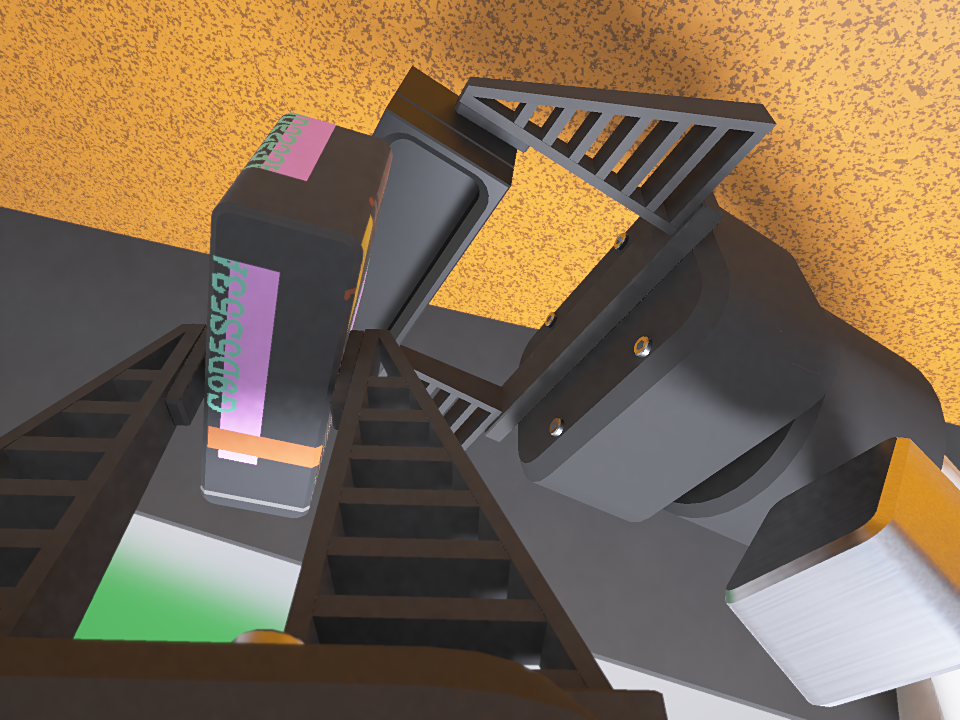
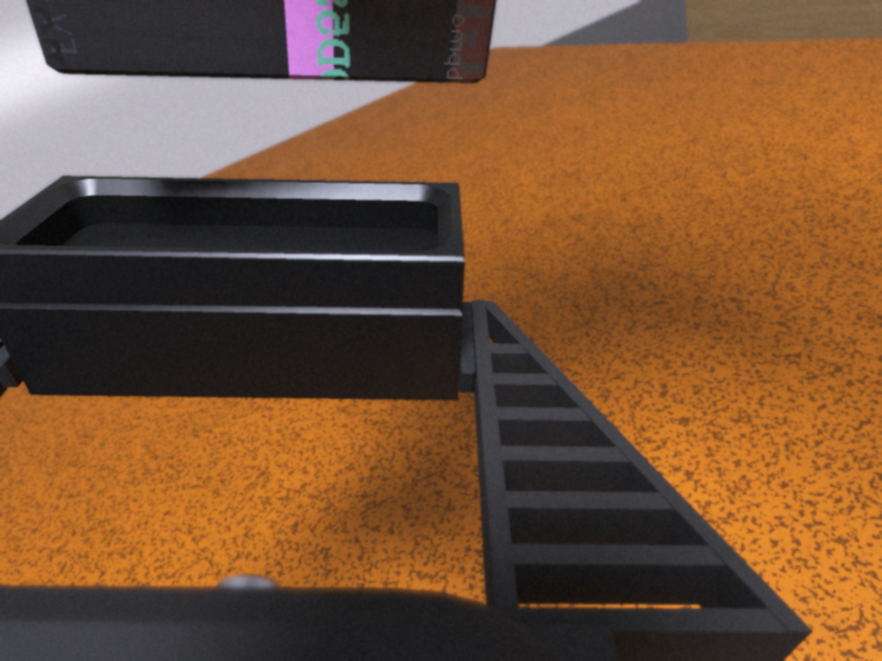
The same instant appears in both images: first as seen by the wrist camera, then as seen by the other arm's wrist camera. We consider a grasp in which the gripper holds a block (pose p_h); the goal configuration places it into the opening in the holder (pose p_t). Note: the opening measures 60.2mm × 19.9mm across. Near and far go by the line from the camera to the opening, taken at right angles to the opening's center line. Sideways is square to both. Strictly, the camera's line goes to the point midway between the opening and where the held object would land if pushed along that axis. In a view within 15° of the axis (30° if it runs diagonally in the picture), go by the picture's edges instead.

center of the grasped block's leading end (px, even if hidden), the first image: (314, 275)
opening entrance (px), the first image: (375, 273)
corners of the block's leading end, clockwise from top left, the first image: (286, 113), (389, 144), (335, 393), (257, 375)
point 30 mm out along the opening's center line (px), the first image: (337, 363)
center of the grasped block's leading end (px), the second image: (283, 61)
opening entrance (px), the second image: (239, 211)
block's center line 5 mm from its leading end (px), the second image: (281, 24)
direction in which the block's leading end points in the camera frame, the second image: [-0.10, 0.76, 0.64]
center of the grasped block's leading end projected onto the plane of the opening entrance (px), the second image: (299, 184)
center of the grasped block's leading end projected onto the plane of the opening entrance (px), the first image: (342, 224)
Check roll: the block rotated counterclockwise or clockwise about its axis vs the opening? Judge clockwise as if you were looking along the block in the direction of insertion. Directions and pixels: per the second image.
counterclockwise
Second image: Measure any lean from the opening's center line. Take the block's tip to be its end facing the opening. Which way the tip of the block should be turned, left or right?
It should be turned to the right.
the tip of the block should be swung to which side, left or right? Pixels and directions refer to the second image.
right
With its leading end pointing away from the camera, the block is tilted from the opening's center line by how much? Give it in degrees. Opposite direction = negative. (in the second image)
5
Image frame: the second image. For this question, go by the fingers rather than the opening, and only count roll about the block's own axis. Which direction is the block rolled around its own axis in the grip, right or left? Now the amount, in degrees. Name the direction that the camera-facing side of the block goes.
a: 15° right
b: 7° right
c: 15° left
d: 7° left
c
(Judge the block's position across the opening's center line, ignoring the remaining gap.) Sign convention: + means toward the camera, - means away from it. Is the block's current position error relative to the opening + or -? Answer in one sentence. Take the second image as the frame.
The error is -.
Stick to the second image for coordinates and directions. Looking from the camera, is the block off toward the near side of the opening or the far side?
Far side
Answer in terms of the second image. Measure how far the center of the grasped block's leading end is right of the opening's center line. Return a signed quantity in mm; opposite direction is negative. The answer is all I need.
9.8
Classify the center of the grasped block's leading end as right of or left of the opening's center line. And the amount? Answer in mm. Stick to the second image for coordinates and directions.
9.8 mm right
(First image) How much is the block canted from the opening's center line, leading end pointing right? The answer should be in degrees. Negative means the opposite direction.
-4
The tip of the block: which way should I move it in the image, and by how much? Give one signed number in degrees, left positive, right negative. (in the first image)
-4°
